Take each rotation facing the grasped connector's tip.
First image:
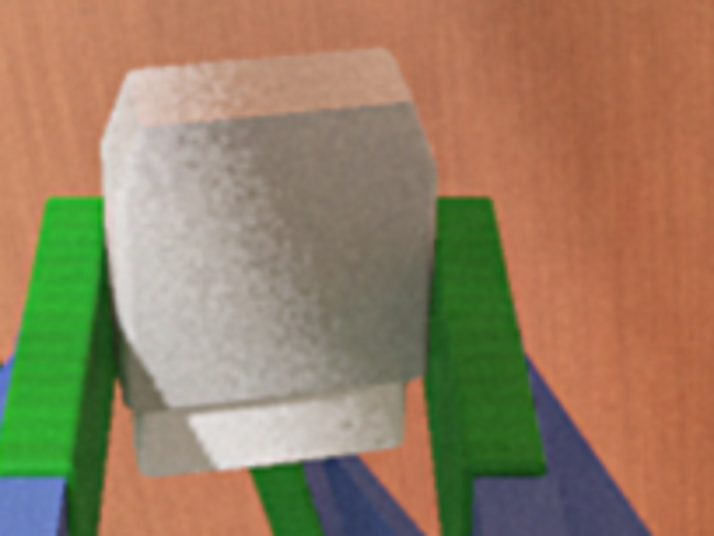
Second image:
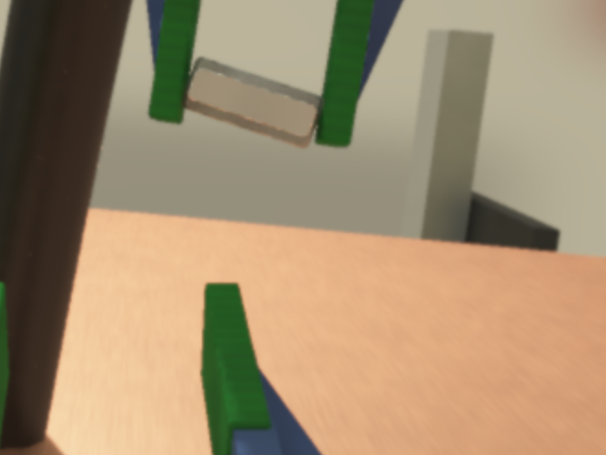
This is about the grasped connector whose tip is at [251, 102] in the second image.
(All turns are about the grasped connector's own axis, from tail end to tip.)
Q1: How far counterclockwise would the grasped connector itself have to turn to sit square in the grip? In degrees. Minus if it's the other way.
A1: 10.4
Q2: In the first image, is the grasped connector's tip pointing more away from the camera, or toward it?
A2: Away
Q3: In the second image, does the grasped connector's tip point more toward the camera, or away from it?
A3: Toward
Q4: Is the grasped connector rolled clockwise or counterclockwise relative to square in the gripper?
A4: Clockwise
